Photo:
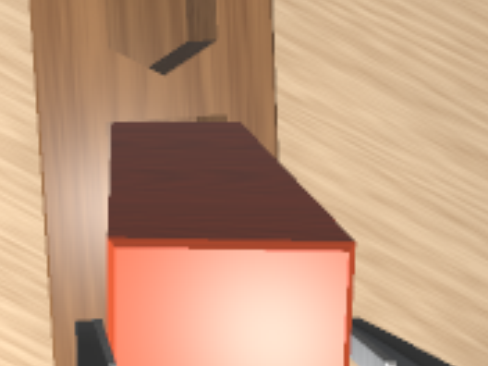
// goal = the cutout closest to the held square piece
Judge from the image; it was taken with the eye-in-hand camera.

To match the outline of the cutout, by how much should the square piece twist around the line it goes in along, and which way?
Anticlockwise, 4°.
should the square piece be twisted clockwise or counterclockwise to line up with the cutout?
counterclockwise
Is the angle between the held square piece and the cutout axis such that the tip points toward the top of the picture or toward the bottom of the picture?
Up
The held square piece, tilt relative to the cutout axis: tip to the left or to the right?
Right
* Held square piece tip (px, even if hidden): (174, 183)
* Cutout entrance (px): (169, 178)
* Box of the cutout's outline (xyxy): [106, 114, 232, 240]
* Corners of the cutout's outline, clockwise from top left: (106, 122), (227, 114), (232, 232), (113, 240)
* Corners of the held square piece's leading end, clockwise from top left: (115, 125), (235, 126), (232, 241), (115, 239)
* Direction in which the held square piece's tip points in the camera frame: [0.11, -0.17, 0.98]
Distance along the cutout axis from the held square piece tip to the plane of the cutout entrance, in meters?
Can't tell exactly from nearly end-on: roughly 0.0010 to 0.0300 m. A look from the side would help.
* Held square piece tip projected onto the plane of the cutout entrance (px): (165, 174)
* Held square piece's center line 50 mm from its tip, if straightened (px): (207, 216)
